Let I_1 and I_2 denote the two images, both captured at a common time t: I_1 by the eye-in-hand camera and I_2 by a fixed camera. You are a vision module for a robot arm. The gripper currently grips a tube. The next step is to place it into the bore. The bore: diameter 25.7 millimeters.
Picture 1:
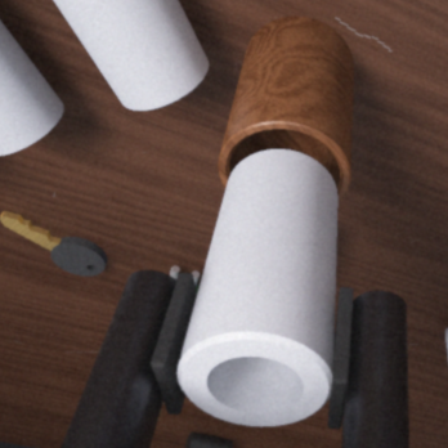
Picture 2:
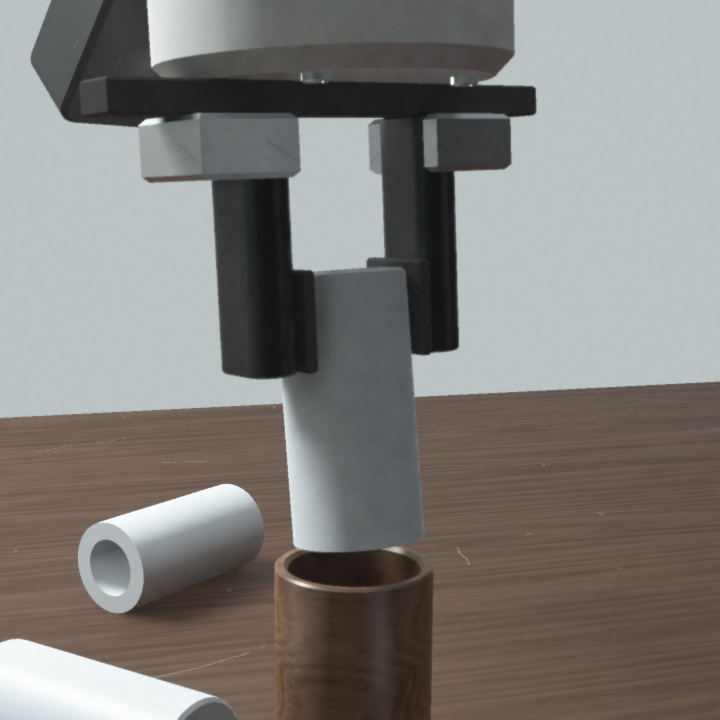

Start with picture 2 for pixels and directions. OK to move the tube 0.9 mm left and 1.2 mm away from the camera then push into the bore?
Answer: Not yet. Tilt the tube's tail end 5 deg right and 7 deg towards the camera, pivoting on its tip. Then make that move, and push it straight in.
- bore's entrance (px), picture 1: (284, 175)
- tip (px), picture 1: (282, 196)
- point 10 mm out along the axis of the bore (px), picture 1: (280, 207)
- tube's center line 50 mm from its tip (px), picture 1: (256, 381)
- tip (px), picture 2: (359, 538)
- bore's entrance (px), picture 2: (354, 563)
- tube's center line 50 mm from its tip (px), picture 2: (339, 277)
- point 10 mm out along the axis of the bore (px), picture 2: (354, 513)
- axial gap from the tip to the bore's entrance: 5.3 mm
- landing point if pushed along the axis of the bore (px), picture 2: (359, 565)
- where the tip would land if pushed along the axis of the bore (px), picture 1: (284, 180)
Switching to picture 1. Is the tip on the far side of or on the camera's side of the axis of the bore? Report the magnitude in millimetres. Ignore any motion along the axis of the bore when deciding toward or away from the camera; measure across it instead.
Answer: far side, 1.5 mm
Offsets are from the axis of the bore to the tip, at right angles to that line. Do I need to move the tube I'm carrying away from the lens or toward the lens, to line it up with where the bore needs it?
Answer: I need to move it toward the lens.
